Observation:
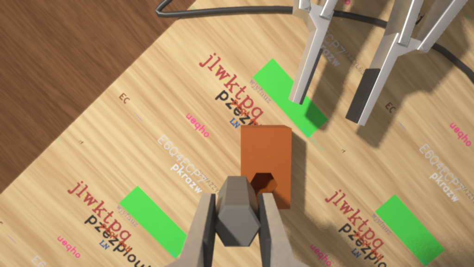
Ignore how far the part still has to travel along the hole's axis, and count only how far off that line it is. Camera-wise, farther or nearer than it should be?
Nearer
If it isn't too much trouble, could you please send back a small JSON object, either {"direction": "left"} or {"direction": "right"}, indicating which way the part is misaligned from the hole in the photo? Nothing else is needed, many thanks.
{"direction": "left"}
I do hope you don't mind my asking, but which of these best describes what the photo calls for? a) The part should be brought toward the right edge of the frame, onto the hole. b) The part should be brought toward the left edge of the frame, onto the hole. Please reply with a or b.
a
